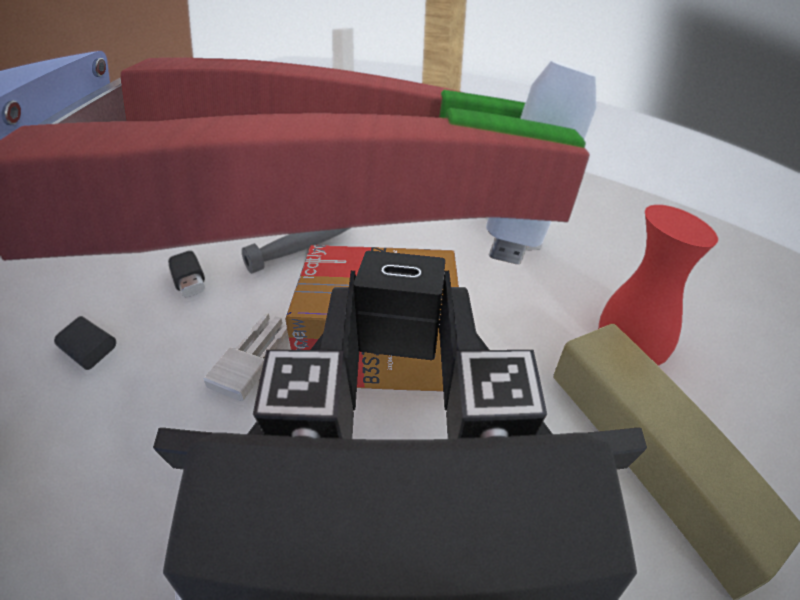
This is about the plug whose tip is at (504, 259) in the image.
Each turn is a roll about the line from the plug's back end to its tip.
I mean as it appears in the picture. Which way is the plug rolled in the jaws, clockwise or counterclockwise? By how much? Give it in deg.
Clockwise, 6°
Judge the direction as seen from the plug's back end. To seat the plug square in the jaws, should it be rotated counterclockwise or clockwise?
Counterclockwise
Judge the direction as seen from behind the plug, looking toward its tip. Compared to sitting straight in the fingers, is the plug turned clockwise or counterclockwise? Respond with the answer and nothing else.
Clockwise
